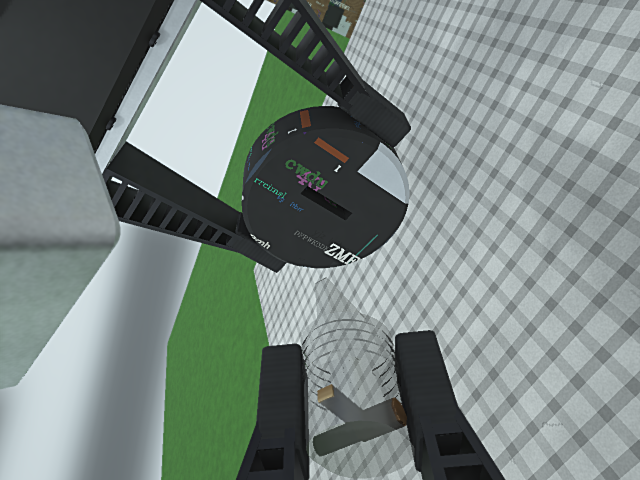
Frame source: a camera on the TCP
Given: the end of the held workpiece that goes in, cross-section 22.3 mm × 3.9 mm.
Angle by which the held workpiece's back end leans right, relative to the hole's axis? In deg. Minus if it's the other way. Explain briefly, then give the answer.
Leading end at (341, 300)
30 mm back along its center line: (352, 387)
If it were straight, that would be at (357, 389)
The difference has a component of 3.9 px left
At about 4.04 px/mm, that's 3.9 / 4.04 = 1.0 mm
Its back end leans asin(1.0 / 30) = 2° that way, so its leading end points right
So: -2
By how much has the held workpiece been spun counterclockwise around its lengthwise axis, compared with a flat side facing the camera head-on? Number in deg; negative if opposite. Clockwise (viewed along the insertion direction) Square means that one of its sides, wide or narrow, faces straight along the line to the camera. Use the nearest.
+28
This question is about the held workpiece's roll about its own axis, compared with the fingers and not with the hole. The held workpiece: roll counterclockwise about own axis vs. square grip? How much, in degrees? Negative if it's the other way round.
+28
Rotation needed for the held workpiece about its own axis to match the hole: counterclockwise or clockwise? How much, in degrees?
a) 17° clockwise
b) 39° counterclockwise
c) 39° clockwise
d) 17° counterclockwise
d
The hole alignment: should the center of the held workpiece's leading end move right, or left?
Right
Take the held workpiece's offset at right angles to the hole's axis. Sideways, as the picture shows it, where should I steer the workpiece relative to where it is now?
Further right
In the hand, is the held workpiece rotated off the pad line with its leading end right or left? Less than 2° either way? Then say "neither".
neither
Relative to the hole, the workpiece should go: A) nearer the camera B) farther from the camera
B
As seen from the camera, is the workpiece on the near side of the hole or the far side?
near
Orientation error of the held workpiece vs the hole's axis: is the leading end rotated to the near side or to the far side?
Far side
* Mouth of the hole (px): (327, 203)
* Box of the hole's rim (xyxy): [300, 185, 352, 220]
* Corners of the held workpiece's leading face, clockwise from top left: (315, 282), (326, 276), (364, 316), (354, 321)
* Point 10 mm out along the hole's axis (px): (329, 218)
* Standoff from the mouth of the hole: 52.7 mm
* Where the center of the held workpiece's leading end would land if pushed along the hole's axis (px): (323, 201)
